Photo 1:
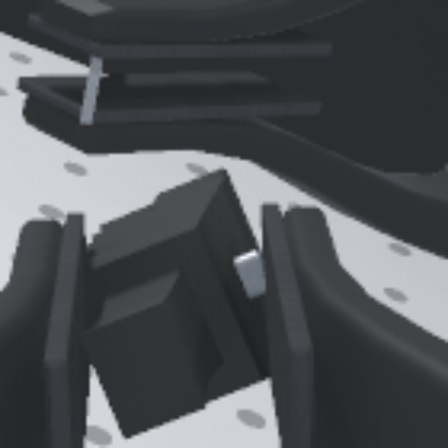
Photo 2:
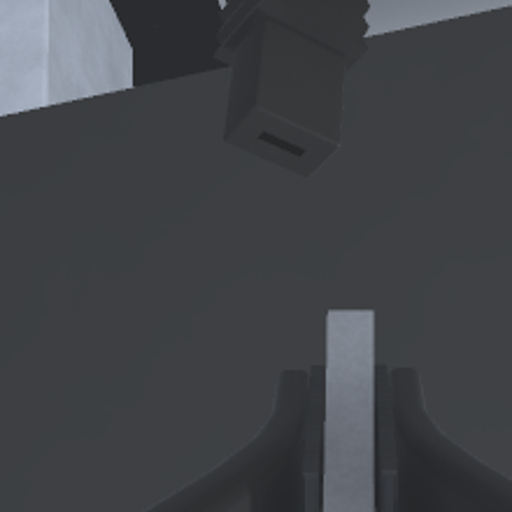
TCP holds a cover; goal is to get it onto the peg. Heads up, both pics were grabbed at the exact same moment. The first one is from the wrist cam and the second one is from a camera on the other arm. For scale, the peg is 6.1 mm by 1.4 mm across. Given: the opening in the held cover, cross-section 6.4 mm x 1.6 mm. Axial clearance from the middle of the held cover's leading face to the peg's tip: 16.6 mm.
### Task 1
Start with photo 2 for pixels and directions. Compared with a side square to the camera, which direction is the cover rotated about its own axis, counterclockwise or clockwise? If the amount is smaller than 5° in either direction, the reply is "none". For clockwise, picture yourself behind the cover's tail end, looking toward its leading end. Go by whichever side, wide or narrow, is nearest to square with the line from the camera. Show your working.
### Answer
Across its leading end, its midline runs from (237, 124) to (324, 163)
Square to the camera, that would run from (230, 139) to (332, 148)
So it's rolled about 28° counterclockwise
So: Counterclockwise
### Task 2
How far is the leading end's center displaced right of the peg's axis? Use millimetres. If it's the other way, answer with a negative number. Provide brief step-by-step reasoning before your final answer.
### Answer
Leading end at (281, 144), peg at (350, 312)
Gap along the axis ≈ 16.6 mm
Pushed straight on, it lands at (276, 257)
Its miss has a component of 75.3 px left
Scale that way ≈ 7.8 px/mm
Offset = 75.3 / 7.8 = 9.7 mm
So: -9.7
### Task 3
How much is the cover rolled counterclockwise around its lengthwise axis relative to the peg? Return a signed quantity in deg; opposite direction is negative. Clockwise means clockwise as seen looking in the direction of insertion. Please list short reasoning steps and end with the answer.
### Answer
Across its leading end, its midline runs from (237, 124) to (324, 163)
Matched to the peg, that would run from (230, 143) to (332, 145)
So it's rolled about 34° counterclockwise
So: 34
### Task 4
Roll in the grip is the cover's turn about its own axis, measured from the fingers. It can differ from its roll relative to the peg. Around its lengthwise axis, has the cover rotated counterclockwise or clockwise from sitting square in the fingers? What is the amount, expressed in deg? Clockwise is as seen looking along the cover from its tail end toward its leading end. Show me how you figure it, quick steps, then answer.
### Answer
Across its leading end, its midline runs from (237, 124) to (324, 163)
Square in the fingers, that would run from (231, 135) to (331, 152)
So it's rolled about 21° counterclockwise
So: 21° counterclockwise
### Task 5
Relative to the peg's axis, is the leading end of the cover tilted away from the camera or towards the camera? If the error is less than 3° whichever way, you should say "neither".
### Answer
Towards
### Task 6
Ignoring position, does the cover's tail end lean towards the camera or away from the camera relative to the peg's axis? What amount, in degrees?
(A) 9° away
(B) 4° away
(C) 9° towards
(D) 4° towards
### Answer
A
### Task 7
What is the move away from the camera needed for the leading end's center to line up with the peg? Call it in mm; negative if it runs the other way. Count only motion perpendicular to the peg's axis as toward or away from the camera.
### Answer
15.5
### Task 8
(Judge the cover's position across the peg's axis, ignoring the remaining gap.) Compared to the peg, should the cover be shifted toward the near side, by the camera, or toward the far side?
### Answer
Toward the far side, 15.5 mm.
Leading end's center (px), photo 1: (214, 235)
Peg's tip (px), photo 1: (90, 98)
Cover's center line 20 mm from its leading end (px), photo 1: (189, 283)
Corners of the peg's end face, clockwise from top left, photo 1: (89, 71), (100, 73), (91, 124), (79, 122)
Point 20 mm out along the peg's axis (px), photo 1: (83, 139)
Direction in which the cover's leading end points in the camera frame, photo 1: [0.10, -0.07, 0.99]
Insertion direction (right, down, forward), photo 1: [-0.05, -0.12, 0.99]
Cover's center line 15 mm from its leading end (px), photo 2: (289, 61)
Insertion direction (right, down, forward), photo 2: [0.03, 0.84, -0.53]
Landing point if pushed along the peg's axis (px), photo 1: (210, 194)
